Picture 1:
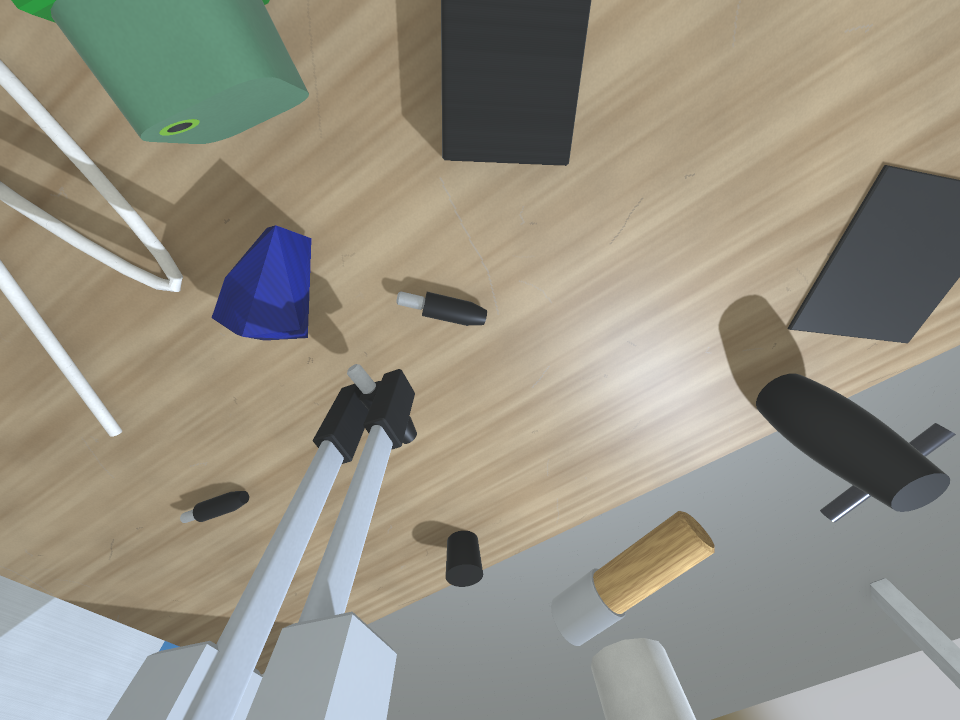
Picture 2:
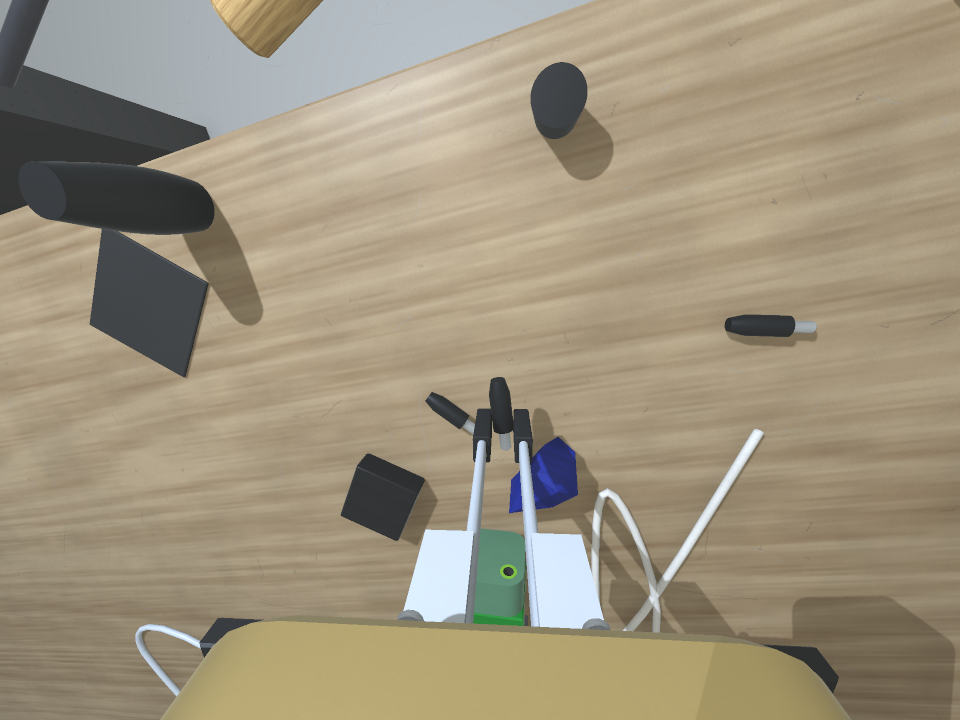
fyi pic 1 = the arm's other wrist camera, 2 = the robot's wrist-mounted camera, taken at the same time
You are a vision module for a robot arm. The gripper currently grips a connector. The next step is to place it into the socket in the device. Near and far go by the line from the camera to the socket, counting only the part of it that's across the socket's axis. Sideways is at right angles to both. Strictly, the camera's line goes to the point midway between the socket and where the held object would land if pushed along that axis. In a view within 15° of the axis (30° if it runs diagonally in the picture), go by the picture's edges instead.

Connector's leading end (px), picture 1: (352, 367)
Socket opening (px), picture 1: (179, 127)
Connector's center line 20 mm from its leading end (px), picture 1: (385, 407)
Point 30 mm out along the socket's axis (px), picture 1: (258, 244)
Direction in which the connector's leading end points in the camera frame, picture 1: [-0.46, -0.76, -0.47]
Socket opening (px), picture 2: (508, 571)
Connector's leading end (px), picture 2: (506, 448)
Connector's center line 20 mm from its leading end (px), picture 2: (501, 412)
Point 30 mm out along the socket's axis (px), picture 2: (508, 527)
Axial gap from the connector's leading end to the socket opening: 76.5 mm
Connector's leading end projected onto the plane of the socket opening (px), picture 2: (505, 567)
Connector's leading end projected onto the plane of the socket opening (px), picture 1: (191, 124)

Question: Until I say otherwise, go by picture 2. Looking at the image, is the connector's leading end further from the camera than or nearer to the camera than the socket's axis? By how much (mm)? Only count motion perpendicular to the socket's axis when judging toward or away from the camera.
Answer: 2.2 mm further

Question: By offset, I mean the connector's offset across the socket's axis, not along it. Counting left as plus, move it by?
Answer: -1.8 mm

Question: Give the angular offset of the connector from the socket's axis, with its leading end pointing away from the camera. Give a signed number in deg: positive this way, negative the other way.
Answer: 0
